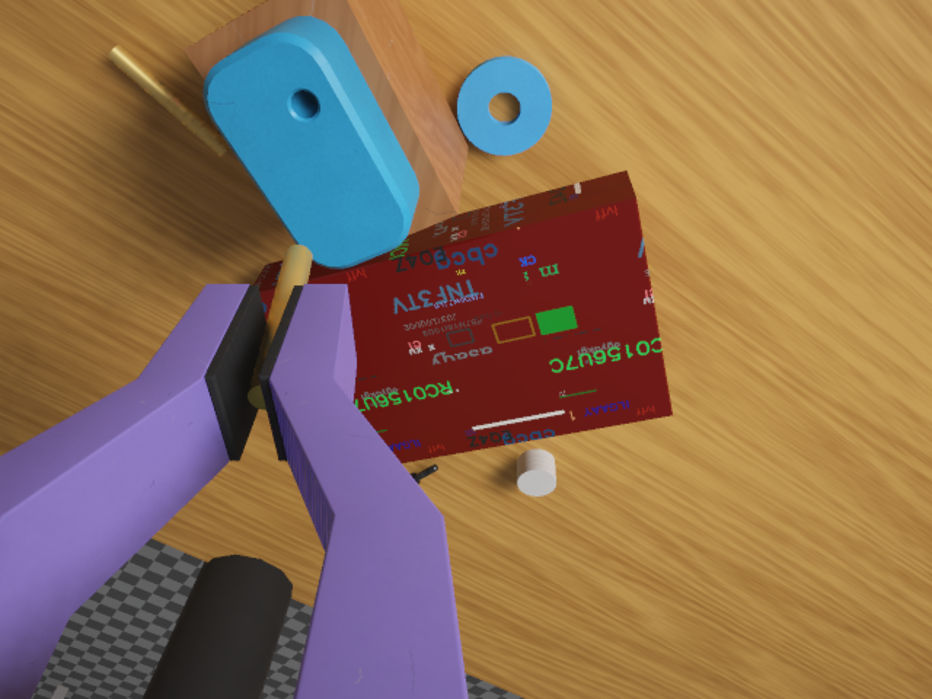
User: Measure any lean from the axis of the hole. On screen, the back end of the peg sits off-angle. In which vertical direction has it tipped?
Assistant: Down

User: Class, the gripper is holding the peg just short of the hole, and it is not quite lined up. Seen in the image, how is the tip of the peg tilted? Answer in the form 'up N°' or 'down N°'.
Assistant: up 3°

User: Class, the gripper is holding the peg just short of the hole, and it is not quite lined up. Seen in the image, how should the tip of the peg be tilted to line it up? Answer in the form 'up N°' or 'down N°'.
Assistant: down 3°

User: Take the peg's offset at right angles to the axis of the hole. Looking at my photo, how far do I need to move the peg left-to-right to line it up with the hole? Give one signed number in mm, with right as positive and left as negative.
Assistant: -2.3 mm

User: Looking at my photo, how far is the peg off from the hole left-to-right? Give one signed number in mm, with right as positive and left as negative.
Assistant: +2.3 mm

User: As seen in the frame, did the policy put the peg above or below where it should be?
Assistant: Below

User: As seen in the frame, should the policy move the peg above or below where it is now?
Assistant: Above

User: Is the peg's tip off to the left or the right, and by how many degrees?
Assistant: The left, 7°

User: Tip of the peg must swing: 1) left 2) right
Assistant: 2

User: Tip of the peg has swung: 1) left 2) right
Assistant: 1
